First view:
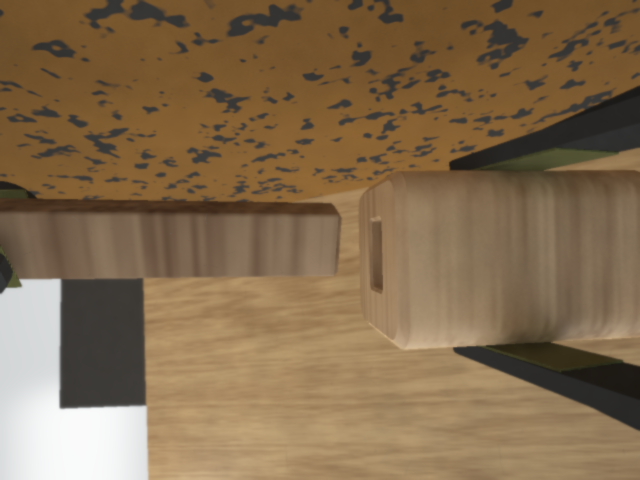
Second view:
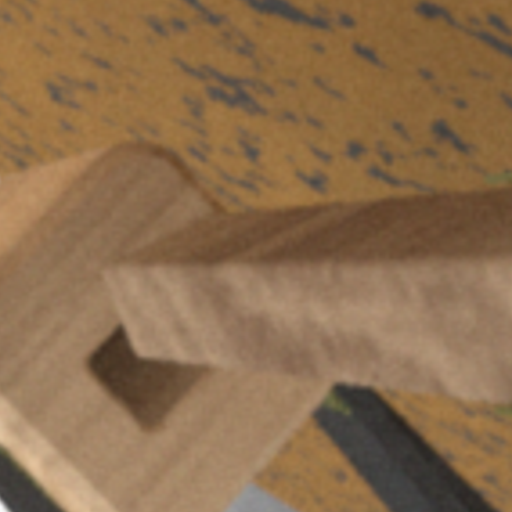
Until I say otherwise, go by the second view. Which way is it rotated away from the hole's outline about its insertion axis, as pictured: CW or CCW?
CW

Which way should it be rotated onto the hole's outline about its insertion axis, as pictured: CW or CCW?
CCW

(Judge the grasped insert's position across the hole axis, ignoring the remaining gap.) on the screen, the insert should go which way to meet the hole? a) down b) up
a

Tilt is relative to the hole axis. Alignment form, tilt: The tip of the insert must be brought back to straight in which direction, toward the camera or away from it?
The tip must be brought back 3° away from the camera.

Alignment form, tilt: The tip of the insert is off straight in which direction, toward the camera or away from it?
The tip is off straight by 3° toward the camera.

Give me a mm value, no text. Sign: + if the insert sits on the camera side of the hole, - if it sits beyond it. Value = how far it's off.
2

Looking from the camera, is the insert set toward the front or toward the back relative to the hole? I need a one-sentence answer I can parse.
It is set toward the front.
